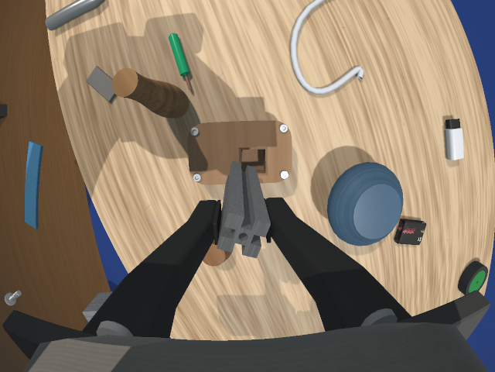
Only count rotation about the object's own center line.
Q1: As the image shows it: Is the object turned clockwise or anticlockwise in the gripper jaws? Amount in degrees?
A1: clockwise, 20 deg
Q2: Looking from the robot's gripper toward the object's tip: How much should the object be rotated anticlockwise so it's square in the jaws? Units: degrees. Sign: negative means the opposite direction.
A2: 20
